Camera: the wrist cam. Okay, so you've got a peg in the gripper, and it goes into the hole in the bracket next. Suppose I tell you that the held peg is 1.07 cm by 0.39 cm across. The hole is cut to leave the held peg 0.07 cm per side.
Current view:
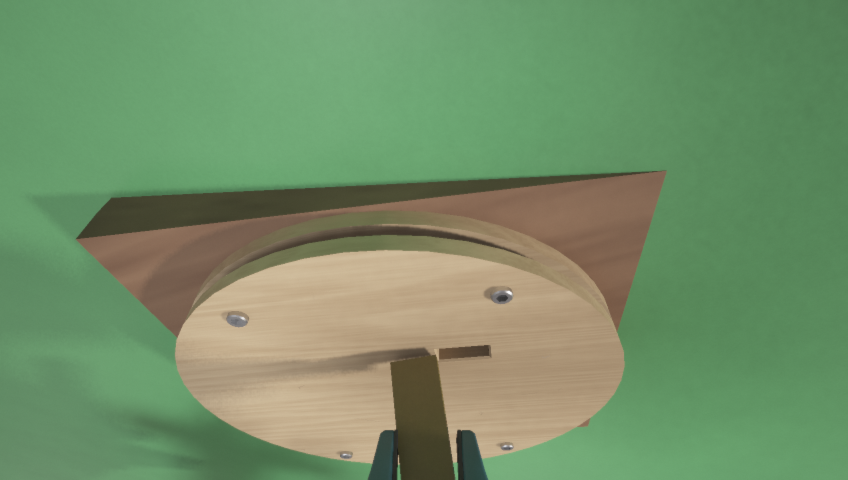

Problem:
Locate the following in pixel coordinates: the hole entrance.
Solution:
(463, 353)
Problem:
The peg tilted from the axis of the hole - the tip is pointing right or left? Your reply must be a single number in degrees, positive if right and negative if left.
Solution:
-7.1
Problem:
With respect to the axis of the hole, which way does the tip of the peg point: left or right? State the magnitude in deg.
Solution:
7.1 degrees left
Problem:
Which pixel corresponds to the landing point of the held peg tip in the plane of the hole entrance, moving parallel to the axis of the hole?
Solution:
(414, 352)
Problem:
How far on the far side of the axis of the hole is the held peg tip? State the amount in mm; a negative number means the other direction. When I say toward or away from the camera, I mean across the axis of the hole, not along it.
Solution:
-1.0
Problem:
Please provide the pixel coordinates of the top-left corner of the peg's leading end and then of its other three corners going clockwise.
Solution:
(390, 362), (435, 354), (437, 359), (393, 366)
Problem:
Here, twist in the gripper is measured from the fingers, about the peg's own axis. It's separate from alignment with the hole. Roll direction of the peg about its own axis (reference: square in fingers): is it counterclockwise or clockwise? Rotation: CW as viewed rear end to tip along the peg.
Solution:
counterclockwise
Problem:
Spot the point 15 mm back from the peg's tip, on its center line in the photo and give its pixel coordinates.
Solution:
(422, 429)
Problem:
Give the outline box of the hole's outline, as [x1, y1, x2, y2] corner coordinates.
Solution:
[436, 345, 489, 361]
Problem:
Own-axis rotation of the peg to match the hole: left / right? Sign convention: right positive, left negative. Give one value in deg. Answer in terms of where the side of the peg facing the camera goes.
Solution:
-0.6
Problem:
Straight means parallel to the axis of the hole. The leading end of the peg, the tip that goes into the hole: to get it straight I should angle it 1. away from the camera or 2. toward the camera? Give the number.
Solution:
1
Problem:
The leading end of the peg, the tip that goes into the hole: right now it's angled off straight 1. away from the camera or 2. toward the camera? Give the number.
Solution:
2
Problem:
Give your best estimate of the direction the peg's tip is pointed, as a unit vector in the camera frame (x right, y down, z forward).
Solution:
[-0.13, -0.84, 0.52]
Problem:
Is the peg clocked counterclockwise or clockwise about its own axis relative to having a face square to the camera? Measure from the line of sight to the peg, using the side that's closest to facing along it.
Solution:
counterclockwise
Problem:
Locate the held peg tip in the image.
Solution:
(414, 360)
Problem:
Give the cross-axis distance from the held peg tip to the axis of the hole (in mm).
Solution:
11.6
